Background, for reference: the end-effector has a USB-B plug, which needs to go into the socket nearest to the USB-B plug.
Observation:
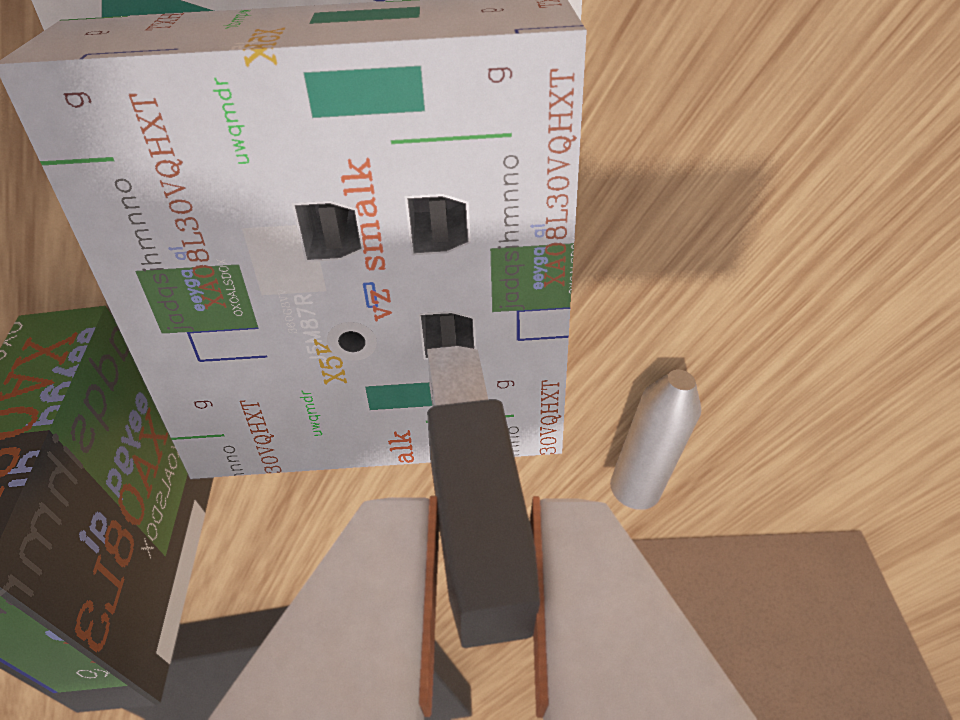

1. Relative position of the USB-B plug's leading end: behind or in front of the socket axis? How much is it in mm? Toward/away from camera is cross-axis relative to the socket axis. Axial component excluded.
In front, 1 mm
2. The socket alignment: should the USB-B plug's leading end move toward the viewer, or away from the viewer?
Away
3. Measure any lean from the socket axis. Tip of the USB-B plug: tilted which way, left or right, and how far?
6° to the left
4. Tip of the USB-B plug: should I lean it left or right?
Right.
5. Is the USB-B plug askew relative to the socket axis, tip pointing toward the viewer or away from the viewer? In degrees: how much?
Toward, 9°
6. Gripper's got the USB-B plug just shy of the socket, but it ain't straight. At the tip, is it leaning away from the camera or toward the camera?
Toward
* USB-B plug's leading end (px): [452, 363]
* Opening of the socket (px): [448, 335]
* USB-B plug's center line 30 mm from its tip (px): [485, 550]
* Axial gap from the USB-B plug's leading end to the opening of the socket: 8 mm
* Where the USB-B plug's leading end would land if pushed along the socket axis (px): [451, 331]
